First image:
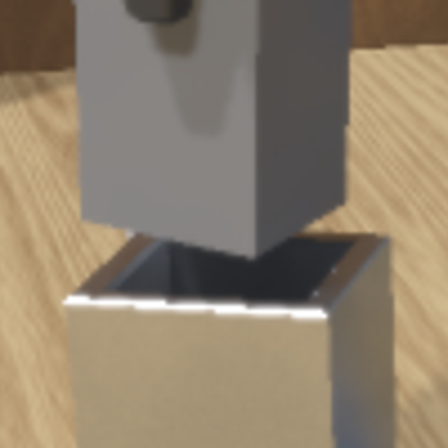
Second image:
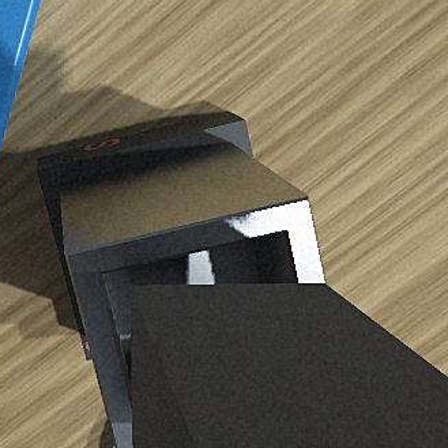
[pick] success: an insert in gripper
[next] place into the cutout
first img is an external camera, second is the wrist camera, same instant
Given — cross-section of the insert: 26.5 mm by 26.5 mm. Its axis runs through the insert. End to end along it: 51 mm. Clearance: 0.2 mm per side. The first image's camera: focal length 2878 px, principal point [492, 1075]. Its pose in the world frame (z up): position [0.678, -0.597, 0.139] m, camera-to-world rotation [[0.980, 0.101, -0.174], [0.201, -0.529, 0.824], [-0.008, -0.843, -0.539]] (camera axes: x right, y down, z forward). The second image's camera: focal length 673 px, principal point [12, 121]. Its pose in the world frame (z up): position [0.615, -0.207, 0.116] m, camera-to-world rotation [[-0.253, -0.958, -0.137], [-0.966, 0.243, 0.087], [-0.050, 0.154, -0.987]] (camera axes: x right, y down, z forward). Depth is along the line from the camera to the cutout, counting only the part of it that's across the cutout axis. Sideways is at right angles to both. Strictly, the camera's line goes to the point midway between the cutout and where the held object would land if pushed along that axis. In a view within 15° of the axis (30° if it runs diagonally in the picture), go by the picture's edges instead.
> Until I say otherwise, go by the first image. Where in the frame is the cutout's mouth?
[232, 265]
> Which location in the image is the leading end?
[215, 212]
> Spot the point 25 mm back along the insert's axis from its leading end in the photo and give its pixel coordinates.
[215, 23]
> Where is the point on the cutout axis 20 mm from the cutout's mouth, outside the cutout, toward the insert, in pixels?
[224, 116]
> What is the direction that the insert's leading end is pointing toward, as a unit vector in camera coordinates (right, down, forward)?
[-0.06, 0.82, 0.57]
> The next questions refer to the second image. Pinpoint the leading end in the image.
[227, 376]
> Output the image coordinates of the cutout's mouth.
[211, 339]
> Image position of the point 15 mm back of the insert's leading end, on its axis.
[261, 435]
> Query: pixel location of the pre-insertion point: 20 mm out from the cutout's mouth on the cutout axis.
[251, 417]
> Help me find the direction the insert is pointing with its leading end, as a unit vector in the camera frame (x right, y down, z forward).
[0.05, -0.08, 1.00]
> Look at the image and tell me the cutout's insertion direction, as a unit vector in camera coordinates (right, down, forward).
[0.05, -0.15, 0.99]
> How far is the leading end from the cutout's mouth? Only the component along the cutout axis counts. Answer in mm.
7 mm
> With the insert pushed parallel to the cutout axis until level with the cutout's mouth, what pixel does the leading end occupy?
[214, 351]
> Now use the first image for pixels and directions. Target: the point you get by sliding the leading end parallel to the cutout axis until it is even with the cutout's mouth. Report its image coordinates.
[218, 264]
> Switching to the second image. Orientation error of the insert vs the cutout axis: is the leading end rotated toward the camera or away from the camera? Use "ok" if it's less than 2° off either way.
away
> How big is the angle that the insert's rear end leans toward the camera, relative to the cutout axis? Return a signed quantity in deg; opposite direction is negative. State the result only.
4
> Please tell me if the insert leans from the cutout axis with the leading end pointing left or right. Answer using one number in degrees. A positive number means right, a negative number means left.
-2
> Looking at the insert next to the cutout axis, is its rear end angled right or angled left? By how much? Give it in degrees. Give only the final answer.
right, 2°
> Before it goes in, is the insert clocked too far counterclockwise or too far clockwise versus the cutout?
clockwise
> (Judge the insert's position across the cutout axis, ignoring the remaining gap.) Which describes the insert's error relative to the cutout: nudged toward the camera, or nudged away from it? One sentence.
It's nudged away from the camera.
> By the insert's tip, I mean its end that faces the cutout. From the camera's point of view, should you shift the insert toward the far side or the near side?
The near side
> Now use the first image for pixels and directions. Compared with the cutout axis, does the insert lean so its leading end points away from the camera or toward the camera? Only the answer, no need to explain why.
away
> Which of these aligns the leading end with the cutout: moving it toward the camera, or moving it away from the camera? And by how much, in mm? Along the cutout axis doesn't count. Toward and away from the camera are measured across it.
toward, 1 mm
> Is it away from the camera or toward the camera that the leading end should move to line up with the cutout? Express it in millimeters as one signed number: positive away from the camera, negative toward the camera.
-1
